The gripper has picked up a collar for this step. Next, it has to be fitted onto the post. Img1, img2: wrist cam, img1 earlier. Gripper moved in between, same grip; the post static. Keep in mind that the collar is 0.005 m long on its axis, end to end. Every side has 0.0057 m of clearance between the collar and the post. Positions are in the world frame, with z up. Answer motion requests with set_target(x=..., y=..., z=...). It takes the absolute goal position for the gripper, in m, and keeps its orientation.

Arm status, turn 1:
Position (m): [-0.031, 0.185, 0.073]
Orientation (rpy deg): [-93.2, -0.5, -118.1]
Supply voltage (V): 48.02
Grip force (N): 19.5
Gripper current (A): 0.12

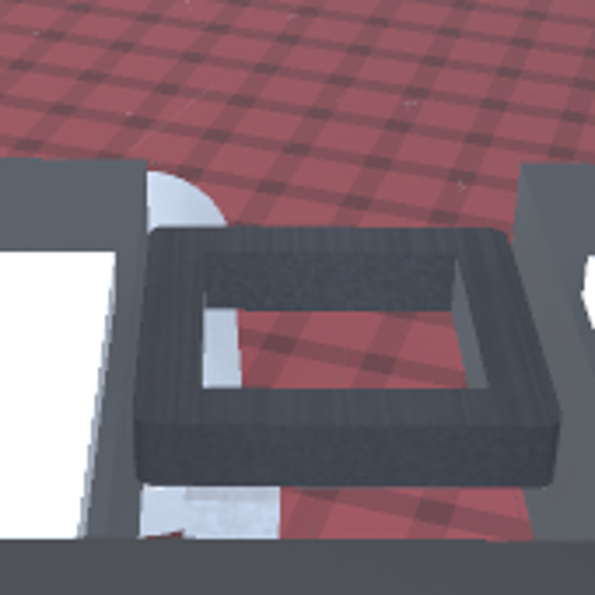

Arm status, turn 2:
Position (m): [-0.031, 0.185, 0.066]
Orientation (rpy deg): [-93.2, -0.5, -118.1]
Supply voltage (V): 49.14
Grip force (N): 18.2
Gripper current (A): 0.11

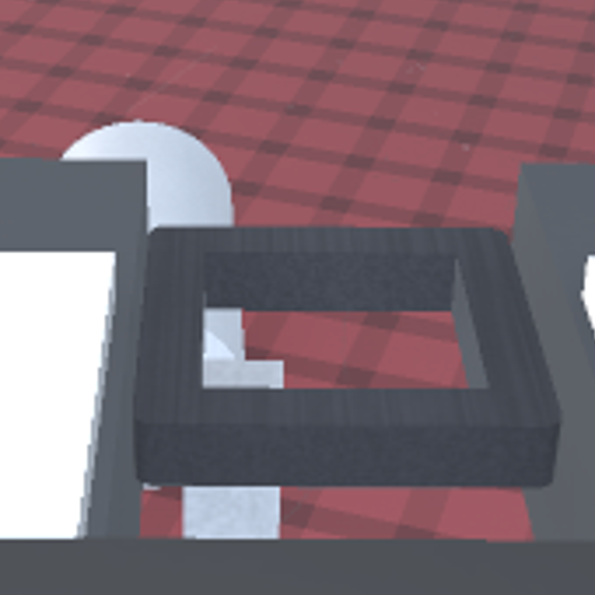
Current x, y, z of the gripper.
[-0.031, 0.185, 0.066]
